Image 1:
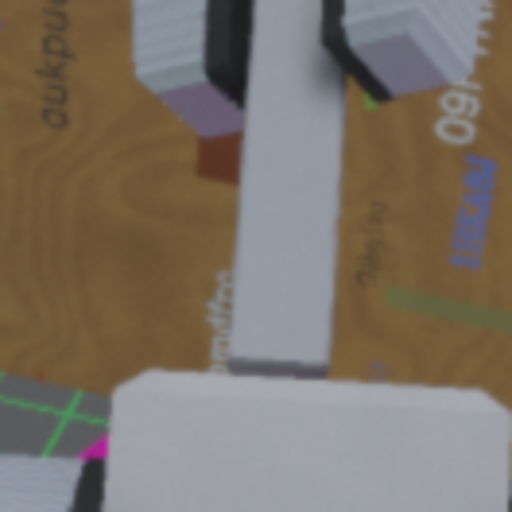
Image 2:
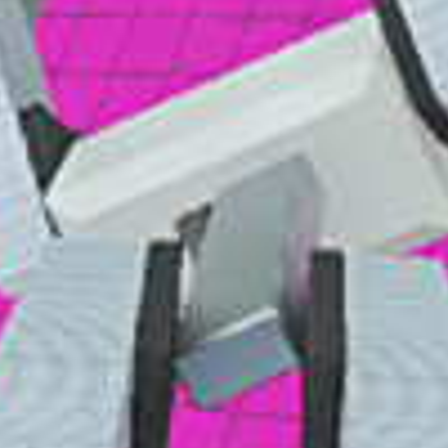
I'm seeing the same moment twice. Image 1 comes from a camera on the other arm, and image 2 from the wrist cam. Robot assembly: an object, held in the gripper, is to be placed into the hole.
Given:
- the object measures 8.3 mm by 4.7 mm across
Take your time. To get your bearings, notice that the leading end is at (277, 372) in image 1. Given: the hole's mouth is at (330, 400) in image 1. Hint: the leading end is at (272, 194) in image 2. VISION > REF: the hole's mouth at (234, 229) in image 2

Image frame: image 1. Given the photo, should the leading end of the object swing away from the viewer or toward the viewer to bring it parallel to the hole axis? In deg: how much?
0.5 degrees away

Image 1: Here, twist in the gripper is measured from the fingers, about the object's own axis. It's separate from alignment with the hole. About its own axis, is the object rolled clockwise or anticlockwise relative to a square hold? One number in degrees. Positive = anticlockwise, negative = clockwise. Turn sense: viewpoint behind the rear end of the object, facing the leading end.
31.1

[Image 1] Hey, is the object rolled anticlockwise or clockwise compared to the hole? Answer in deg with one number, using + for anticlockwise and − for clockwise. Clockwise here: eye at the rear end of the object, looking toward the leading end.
2.0

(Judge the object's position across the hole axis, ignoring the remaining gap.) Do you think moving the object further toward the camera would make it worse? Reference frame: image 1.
Yes

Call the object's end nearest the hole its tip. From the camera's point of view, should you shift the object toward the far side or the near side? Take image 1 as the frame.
The far side
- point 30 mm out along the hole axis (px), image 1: (350, 63)
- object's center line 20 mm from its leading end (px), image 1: (292, 144)
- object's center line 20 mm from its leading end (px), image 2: (253, 280)
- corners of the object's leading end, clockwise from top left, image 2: (220, 193), (301, 154), (323, 195), (242, 233)
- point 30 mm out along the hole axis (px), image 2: (196, 366)
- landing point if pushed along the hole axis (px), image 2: (273, 188)
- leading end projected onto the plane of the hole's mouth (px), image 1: (276, 391)
